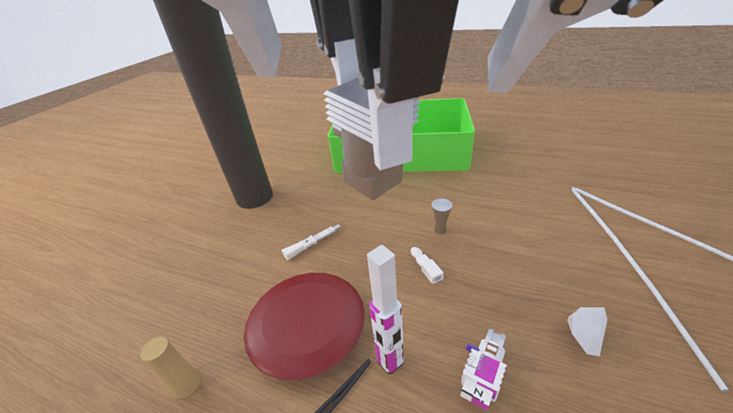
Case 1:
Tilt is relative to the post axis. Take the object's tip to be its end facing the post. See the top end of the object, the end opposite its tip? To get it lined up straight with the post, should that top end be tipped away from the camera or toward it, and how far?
Away from the camera, 5.2 degrees.

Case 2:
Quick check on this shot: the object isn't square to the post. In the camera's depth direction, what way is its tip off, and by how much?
Away from the camera, 5.2°

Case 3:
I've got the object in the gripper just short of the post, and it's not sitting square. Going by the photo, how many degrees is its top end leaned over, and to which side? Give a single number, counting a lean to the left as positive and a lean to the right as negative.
-3.5°

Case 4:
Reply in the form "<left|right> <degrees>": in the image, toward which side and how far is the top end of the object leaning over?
right 3.5

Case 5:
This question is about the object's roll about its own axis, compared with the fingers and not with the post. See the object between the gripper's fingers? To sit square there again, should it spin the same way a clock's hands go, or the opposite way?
It should spin the same way as a clock's hands, by 24.0°.

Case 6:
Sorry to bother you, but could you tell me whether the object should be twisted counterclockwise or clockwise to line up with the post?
Clockwise

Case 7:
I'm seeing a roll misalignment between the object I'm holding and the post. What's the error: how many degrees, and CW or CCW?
6.0° CCW

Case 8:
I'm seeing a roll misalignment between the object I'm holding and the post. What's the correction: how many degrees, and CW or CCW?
6.0° CW
